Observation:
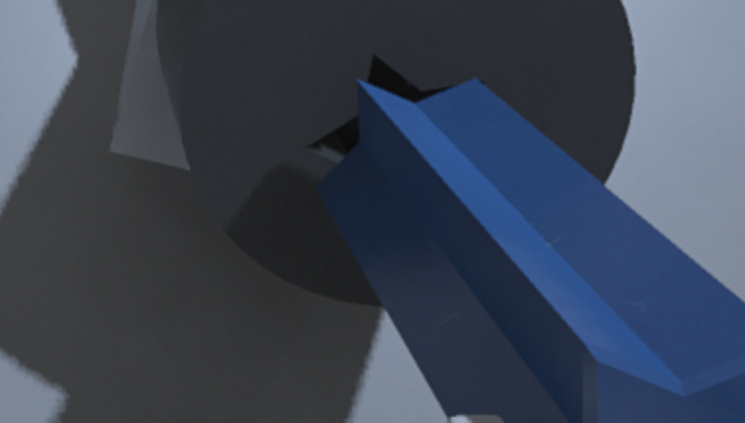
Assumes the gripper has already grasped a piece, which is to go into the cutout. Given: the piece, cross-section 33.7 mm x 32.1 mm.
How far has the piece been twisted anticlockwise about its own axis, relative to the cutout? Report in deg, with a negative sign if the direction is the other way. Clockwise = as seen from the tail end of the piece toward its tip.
14
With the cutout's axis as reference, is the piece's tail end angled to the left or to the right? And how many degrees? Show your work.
Tip at (409, 154)
50 mm back along its center line: (521, 288)
If it were straight, that would be at (519, 300)
The difference has a component of 1.1 px to the right
At about 7.34 px/mm, that's 1.1 / 7.34 = 0.1 mm
Its tail end leans asin(0.1 / 50) = 0° that way
=> 0 degrees
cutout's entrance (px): (404, 141)
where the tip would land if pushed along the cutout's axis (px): (398, 139)
